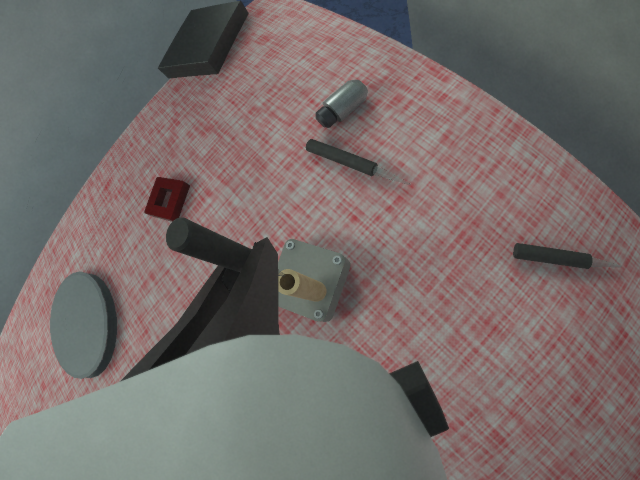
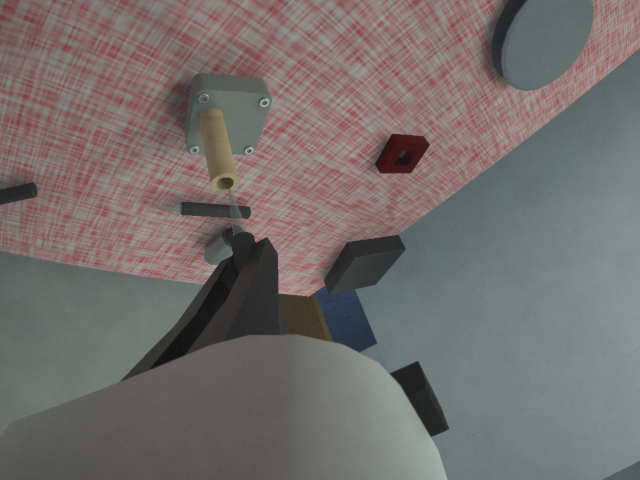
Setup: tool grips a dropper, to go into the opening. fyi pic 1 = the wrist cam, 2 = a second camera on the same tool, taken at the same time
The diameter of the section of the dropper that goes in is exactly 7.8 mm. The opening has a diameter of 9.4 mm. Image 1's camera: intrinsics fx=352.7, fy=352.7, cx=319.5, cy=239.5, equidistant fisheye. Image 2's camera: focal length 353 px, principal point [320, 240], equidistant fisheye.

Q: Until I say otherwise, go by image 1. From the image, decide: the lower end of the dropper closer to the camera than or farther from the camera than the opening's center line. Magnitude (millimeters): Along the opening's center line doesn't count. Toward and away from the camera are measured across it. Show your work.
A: Image 1: tip at [284, 275], opening at [287, 281]
Image 2: tip at [229, 189], opening at [225, 183]
Let g be the gap along the axis, d the offset away from image 1's camera, and s the offset downward in image 1
s ≈ -3.1 mm
In image 1 it looks 2.9 mm out along the axis: 0.38 g + 0.92 d + 0.02 s = 2.9
In image 2 it looks 3.4 mm out along the axis: 0.74 g + 0.21 d - 0.63 s = 3.4
Solving: g = 1.2 mm, d = 2.7 mm
=> farther, 2.7 mm
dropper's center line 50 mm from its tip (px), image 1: [242, 259]
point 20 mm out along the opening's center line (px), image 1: [273, 277]
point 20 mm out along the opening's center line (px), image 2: [232, 213]
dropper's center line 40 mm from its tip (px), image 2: [245, 252]
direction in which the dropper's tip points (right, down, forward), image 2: [-0.33, -0.82, 0.48]
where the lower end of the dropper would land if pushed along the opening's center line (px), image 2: [229, 187]
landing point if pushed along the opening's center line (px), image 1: [284, 275]
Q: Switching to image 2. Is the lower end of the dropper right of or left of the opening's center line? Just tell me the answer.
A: right
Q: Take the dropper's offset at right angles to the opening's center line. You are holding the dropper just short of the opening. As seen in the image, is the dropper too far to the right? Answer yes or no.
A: Yes
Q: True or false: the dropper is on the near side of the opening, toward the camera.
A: False
